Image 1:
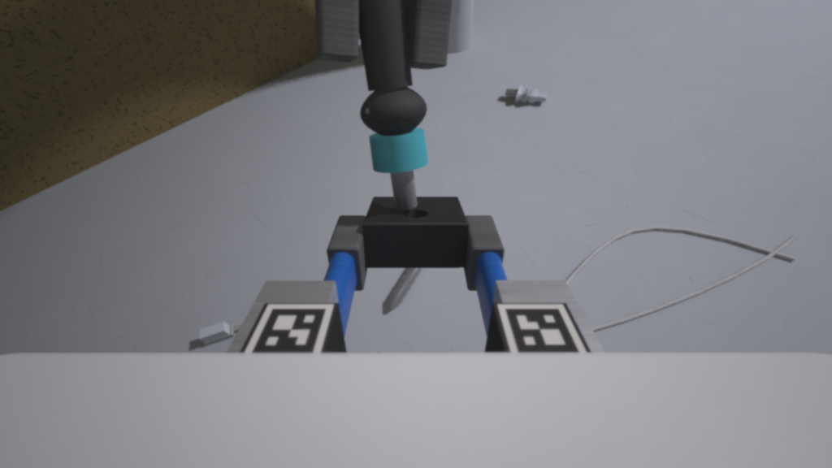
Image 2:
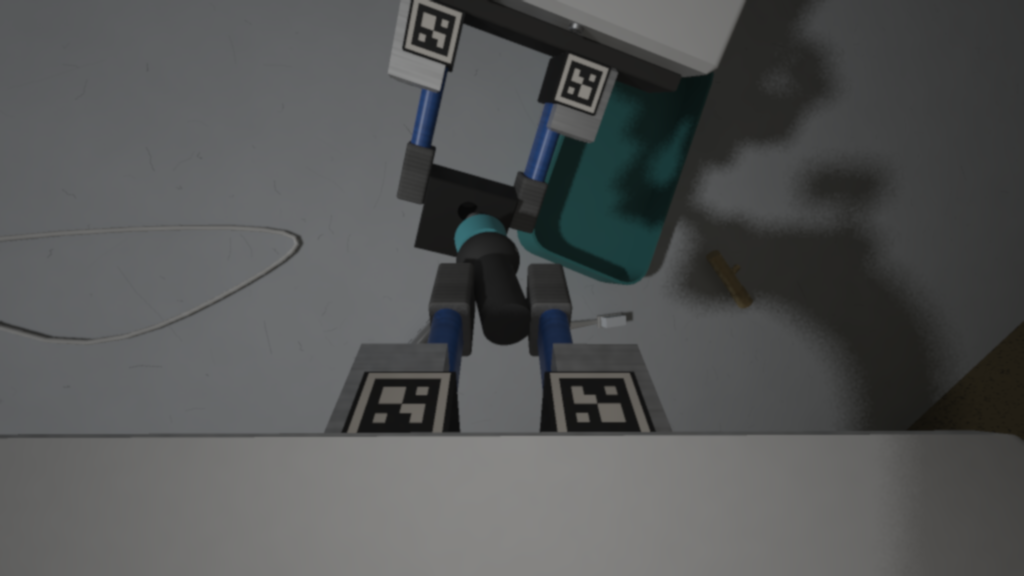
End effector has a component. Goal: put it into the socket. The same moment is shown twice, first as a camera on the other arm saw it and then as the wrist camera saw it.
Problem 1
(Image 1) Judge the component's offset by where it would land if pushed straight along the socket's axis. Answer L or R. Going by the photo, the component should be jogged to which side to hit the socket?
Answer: R

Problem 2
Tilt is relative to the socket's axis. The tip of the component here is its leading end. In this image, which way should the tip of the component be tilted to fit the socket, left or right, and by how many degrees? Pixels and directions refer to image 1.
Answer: Left, 6.5 degrees

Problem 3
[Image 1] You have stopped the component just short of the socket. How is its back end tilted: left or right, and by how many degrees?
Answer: Left, 6.5°

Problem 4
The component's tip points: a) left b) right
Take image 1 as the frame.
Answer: b

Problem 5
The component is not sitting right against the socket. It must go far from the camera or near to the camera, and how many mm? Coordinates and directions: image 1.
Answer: Near to the camera, by 2.6 mm.

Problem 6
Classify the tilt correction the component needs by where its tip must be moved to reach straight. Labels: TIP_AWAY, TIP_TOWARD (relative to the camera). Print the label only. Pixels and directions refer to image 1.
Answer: TIP_TOWARD

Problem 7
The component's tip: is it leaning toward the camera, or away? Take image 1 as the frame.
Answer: away

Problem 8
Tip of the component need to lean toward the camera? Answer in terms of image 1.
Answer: Yes
